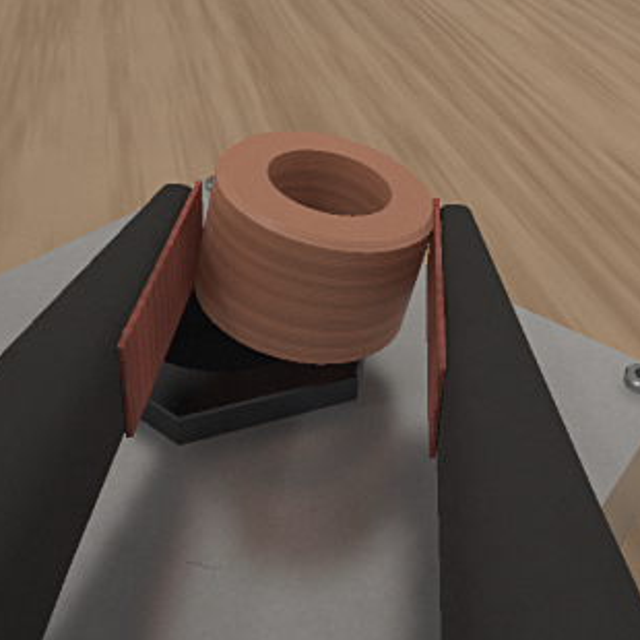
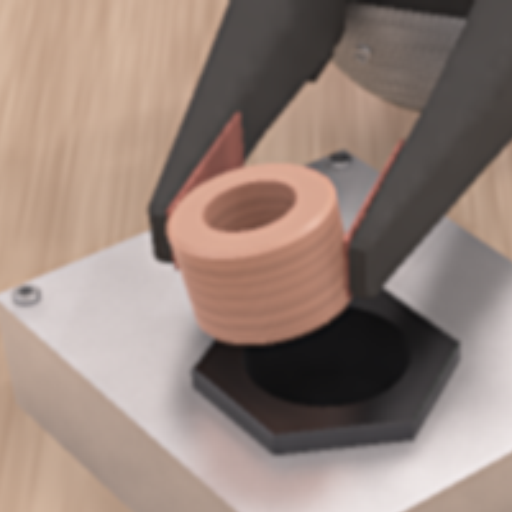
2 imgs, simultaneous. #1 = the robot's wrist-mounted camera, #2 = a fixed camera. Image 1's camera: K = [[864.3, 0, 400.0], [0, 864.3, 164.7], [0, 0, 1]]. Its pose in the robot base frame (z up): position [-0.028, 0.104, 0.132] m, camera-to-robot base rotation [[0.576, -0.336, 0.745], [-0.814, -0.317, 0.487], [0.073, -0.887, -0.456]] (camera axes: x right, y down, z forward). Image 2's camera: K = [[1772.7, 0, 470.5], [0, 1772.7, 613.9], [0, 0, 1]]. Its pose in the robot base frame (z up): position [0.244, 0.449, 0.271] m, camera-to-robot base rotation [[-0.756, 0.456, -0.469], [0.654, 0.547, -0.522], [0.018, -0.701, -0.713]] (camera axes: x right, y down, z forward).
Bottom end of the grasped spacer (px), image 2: [275, 294]
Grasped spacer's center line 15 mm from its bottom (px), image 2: [257, 234]
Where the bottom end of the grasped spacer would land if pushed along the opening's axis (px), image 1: [300, 331]
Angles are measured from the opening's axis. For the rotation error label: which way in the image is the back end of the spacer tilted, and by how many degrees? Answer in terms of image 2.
Left, 10°
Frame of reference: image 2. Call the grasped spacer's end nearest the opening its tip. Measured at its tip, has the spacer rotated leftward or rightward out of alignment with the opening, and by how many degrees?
Rightward, 10°
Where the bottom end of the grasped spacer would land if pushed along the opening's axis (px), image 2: [277, 326]
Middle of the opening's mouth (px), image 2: [327, 354]
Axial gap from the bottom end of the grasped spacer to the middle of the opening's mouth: 8.5 mm
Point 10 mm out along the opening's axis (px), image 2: [325, 316]
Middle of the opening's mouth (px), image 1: [229, 303]
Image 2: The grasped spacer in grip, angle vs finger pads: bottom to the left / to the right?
Right
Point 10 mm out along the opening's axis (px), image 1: [228, 257]
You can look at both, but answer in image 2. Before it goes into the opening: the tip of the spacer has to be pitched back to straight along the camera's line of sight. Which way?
Away from the lens
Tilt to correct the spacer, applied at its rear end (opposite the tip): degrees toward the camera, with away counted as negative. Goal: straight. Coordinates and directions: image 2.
3°
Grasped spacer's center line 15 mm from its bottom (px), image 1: [320, 217]
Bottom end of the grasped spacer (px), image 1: [301, 291]
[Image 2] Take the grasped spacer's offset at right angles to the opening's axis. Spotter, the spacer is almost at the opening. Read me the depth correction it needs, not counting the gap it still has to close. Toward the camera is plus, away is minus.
+10.9 mm
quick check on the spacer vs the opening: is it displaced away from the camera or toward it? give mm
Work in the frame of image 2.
away from the camera, 10.9 mm
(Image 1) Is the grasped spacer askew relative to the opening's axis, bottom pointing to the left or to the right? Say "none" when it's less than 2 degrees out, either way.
Left
